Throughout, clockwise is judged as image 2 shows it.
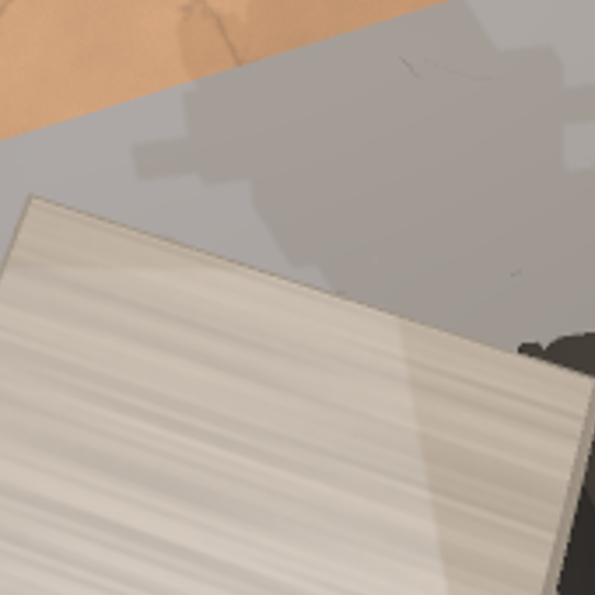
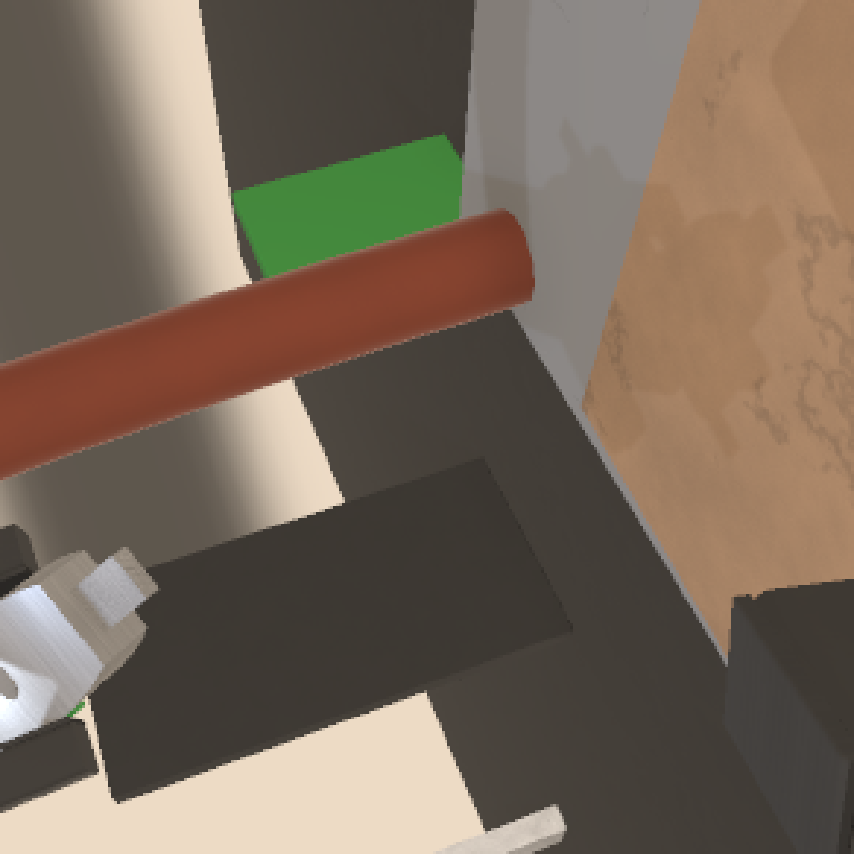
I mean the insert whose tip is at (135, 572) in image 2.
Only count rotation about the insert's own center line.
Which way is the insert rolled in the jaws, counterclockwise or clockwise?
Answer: Counterclockwise
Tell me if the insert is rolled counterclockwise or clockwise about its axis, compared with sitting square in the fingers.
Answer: Counterclockwise
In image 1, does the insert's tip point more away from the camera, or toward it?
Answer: Away
